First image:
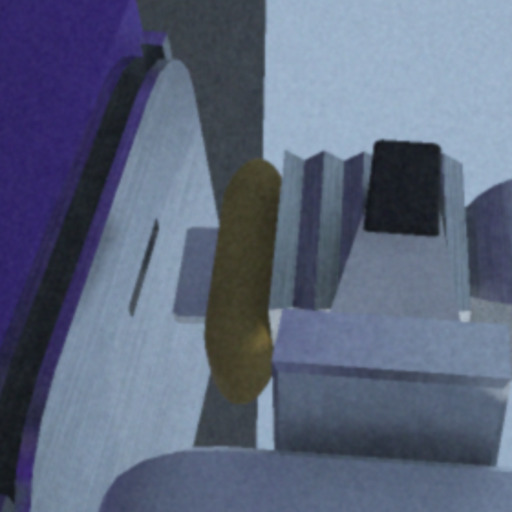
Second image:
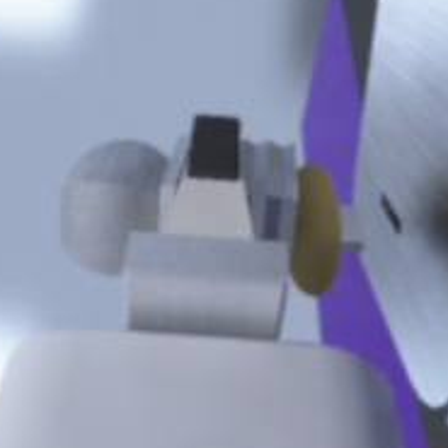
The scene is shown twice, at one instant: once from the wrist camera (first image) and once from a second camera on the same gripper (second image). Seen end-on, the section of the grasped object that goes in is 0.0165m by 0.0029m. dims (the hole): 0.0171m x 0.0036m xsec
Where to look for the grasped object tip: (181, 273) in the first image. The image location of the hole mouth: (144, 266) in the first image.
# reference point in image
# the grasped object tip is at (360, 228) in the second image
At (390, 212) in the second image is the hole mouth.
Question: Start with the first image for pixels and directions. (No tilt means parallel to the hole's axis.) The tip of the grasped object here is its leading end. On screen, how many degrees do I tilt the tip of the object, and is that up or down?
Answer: 4.7°, up

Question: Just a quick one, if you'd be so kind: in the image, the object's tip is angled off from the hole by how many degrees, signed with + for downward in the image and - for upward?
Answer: +4.7°

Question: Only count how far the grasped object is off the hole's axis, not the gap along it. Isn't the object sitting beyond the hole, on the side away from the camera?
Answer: No

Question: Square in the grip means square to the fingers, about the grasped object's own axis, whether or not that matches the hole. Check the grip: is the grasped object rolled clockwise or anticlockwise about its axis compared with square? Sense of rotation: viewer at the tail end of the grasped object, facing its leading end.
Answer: anticlockwise

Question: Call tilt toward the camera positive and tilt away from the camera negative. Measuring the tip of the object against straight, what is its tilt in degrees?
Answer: +2.6°

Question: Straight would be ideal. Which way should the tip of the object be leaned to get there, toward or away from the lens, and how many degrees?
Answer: Away from the lens, 2.6°

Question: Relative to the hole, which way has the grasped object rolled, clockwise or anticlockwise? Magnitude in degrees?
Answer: clockwise, 2.4°

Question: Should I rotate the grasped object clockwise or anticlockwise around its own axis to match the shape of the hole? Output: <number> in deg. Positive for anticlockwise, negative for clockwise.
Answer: +2.4

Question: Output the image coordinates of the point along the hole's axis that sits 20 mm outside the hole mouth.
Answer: (268, 279)

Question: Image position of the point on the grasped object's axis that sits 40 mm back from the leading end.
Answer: (437, 278)

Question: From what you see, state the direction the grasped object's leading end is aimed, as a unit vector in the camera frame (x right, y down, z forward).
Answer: [-1.00, -0.02, -0.03]

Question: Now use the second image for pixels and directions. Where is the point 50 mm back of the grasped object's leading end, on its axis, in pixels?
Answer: (140, 206)

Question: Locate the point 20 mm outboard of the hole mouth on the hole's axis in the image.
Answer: (302, 207)

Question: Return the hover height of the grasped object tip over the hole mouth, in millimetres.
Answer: 7.0 mm

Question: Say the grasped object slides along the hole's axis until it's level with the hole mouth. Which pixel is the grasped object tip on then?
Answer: (391, 230)

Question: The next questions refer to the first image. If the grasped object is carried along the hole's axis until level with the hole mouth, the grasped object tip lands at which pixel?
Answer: (137, 269)

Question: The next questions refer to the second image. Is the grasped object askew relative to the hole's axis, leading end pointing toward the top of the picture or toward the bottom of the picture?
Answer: down

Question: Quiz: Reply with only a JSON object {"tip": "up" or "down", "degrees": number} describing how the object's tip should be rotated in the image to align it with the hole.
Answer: {"tip": "up", "degrees": 2.3}

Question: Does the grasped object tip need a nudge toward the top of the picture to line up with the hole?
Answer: yes
